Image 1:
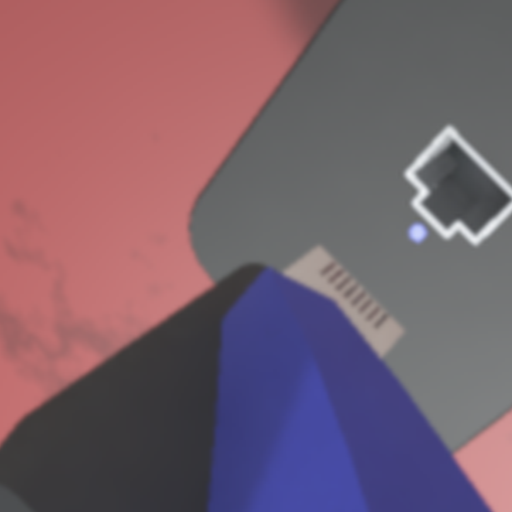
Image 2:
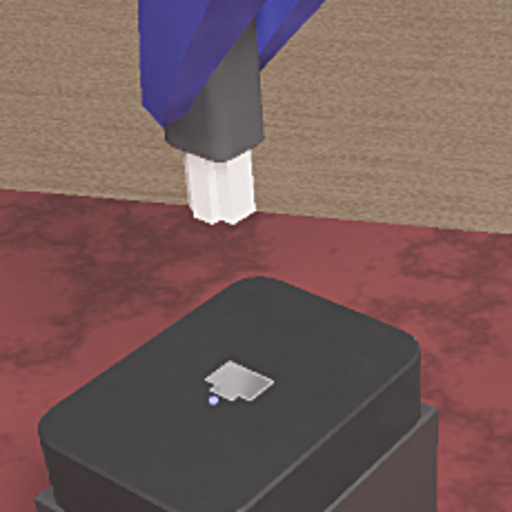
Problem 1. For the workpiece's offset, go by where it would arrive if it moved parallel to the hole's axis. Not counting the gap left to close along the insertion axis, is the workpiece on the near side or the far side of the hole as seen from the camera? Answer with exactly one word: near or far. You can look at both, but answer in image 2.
near
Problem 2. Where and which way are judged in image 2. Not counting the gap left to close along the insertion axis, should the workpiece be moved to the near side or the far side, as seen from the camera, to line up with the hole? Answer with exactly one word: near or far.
far
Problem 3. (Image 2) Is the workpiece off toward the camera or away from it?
toward
